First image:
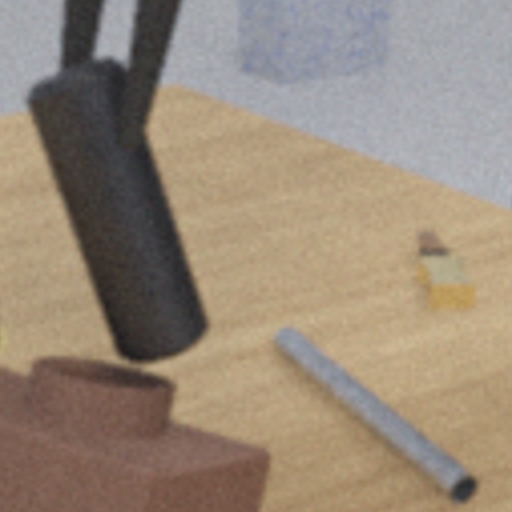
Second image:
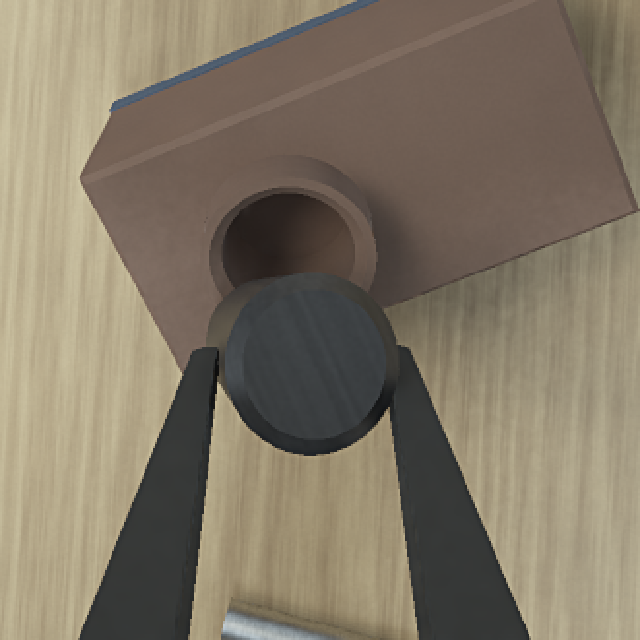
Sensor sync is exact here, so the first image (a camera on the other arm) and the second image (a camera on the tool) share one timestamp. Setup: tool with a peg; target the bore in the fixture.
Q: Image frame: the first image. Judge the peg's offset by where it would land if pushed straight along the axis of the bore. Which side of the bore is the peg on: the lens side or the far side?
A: the far side
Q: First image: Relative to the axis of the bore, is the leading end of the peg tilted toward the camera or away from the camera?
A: away
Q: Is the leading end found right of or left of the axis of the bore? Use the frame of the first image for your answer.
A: right
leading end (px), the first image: [165, 347]
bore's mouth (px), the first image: [104, 373]
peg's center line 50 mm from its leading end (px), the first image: [89, 124]
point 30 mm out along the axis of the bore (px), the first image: [129, 233]
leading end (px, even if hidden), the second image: [266, 340]
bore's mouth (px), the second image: [288, 259]
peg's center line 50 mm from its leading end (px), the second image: [303, 357]
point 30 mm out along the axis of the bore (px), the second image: [287, 354]
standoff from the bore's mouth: 7 mm
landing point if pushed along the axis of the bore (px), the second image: [267, 318]
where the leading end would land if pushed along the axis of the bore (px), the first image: [159, 380]
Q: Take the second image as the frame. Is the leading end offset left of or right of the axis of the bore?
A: left
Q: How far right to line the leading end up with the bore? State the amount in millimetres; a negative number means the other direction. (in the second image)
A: 3
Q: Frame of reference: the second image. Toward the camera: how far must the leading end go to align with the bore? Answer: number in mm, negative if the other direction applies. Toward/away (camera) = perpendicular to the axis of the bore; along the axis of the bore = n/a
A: 12
